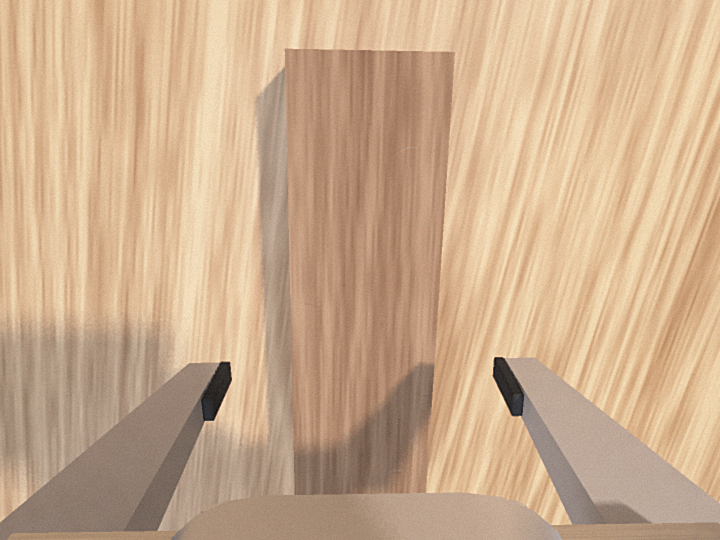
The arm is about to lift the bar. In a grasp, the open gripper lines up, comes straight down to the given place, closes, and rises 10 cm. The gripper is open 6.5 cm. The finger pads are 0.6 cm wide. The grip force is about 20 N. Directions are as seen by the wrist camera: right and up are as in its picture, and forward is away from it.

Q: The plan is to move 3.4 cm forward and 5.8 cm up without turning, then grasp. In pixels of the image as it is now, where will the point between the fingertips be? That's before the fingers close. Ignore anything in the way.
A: (361, 160)

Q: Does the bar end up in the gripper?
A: Yes
